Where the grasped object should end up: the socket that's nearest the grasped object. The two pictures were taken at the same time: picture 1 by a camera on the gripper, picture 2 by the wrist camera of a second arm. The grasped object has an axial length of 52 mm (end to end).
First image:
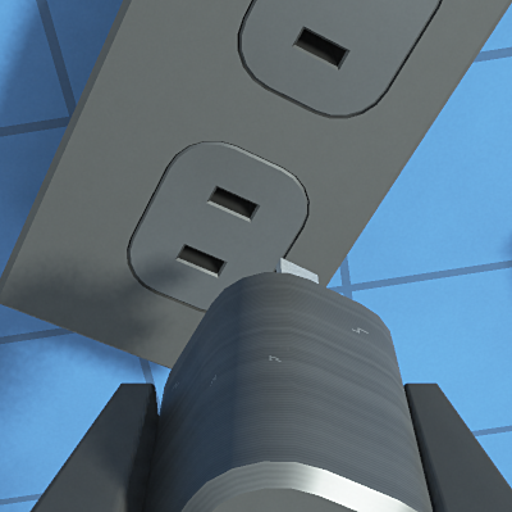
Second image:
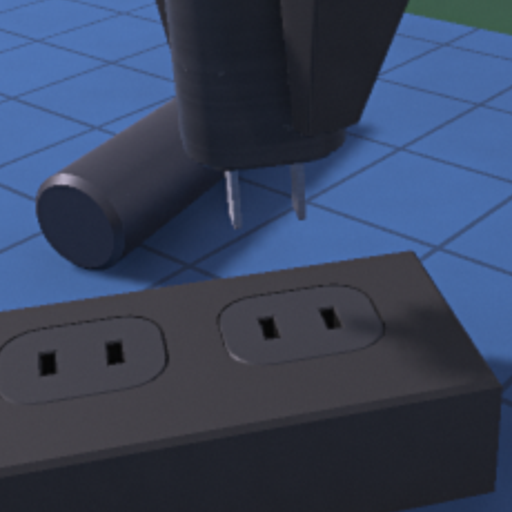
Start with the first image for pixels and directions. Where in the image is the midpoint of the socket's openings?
(217, 233)
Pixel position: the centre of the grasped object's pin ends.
(276, 300)
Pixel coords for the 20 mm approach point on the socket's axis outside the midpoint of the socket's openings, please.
(214, 297)
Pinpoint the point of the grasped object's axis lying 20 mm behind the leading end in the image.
(277, 384)
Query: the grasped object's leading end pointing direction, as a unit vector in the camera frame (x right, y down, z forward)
[-0.01, -0.44, 0.90]
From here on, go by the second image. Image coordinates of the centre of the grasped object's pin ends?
(267, 217)
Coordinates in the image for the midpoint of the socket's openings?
(300, 322)
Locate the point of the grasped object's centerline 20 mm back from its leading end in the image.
(261, 124)
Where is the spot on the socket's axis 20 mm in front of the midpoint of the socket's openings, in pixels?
(295, 235)
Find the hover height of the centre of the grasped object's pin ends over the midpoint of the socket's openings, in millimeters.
20
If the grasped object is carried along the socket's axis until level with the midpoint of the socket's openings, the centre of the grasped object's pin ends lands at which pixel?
(273, 303)
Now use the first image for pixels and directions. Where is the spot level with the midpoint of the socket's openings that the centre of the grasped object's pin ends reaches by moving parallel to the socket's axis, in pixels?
(271, 235)
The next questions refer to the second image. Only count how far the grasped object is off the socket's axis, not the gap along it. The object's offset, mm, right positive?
-5 mm
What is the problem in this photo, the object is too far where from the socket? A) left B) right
A
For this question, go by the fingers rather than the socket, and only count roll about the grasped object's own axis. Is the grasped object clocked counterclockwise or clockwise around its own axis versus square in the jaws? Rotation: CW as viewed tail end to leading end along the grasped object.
Clockwise
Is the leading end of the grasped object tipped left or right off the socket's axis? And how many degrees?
0°
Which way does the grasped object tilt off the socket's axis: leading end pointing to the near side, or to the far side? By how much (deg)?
2° to the far side
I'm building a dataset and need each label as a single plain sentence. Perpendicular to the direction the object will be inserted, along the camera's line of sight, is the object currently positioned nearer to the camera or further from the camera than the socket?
It is positioned further from the camera.
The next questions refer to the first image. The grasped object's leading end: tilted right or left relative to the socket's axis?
Right
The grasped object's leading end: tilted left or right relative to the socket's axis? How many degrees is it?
2° right
